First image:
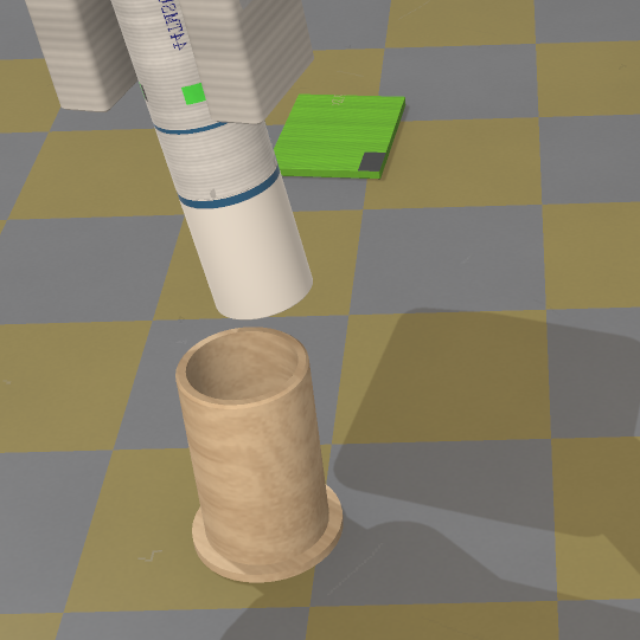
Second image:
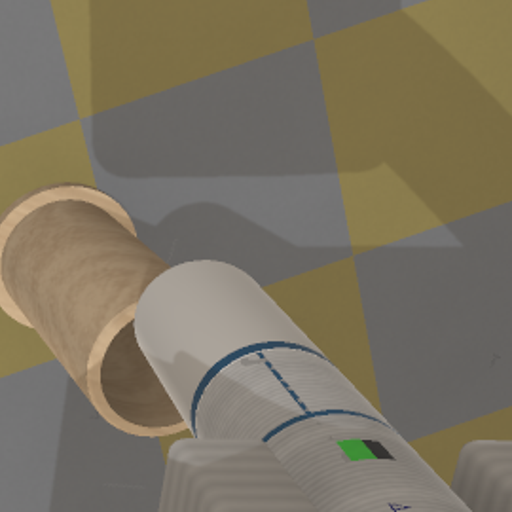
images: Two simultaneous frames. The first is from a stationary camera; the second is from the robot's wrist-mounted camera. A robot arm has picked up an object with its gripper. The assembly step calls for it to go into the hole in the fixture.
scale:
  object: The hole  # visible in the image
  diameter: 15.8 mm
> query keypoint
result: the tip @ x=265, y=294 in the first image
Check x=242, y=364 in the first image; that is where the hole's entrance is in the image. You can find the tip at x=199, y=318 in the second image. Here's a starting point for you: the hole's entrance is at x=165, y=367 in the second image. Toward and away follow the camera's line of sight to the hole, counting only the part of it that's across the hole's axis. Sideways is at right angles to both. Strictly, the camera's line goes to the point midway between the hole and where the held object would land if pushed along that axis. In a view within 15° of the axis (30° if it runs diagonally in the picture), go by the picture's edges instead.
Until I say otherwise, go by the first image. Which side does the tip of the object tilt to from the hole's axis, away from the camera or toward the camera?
toward

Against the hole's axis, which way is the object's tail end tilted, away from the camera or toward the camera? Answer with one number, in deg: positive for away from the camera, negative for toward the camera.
6

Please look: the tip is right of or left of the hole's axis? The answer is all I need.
right

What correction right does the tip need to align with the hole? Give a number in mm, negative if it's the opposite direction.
-4.7

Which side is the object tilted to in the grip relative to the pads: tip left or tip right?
right

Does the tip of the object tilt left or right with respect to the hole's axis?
right

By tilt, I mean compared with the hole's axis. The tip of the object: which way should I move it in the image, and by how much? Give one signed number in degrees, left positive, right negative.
8°

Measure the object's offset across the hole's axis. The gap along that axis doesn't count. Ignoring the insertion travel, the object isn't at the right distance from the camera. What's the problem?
It's too far from the camera.

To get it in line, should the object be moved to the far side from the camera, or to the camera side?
To the camera side, 8.1 mm.
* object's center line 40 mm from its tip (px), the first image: x=182, y=39
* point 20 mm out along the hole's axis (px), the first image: x=223, y=247
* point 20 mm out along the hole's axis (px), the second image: x=264, y=473
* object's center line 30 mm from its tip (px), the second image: x=329, y=490
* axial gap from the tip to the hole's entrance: 5.9 mm
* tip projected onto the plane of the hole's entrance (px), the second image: x=172, y=294
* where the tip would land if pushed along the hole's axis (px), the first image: x=270, y=326
